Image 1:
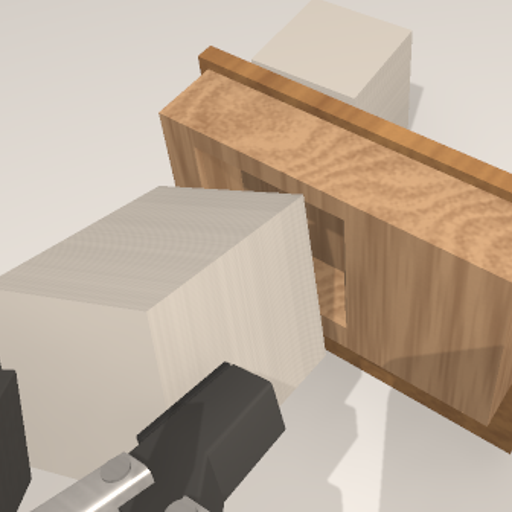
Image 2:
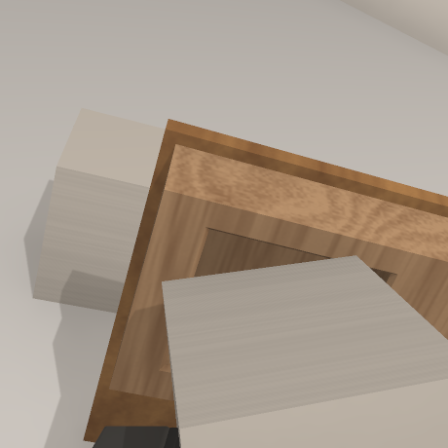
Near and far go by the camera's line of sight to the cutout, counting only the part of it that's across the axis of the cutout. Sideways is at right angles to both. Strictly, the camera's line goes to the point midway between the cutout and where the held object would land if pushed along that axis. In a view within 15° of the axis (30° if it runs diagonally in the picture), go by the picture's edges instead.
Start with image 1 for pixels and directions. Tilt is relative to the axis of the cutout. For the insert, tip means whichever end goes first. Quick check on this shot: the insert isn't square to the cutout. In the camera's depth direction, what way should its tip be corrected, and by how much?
Toward the camera, 22°
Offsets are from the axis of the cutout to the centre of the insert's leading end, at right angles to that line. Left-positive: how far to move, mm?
-1.0 mm
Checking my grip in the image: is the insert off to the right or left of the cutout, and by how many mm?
Left, 1.0 mm
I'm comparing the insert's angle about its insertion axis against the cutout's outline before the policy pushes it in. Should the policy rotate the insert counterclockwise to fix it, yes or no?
No.
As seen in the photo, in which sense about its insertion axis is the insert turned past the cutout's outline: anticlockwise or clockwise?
anticlockwise
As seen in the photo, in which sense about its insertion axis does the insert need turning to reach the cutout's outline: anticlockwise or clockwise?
clockwise
